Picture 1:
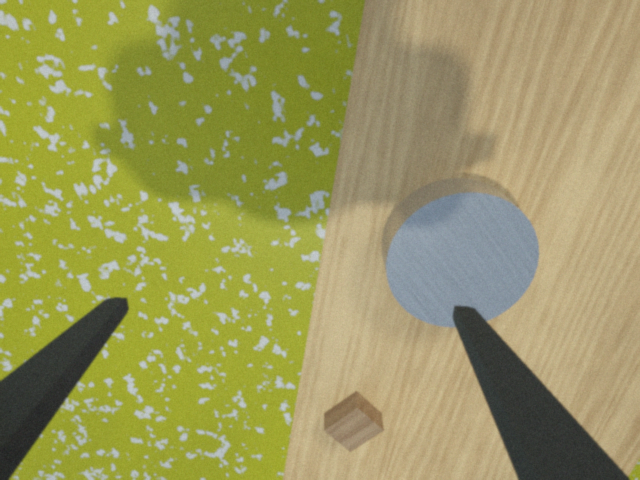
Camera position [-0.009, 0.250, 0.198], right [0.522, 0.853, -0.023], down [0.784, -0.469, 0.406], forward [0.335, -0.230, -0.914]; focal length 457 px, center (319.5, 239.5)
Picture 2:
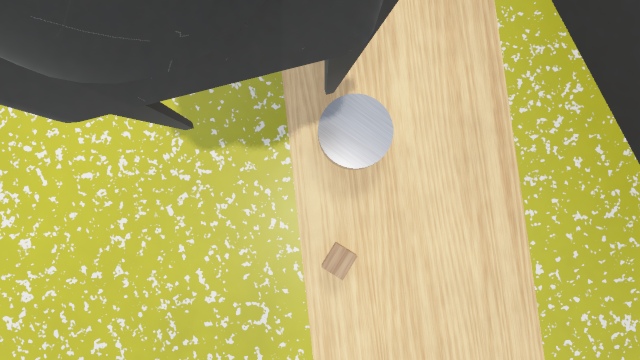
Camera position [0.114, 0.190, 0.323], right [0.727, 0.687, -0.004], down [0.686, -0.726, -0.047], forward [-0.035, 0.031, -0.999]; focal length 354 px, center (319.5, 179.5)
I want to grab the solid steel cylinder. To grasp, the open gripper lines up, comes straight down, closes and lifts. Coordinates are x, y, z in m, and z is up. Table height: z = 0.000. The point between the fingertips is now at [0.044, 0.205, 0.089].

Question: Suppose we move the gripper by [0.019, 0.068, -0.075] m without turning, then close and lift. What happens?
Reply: The fingers miss it, and close on air.
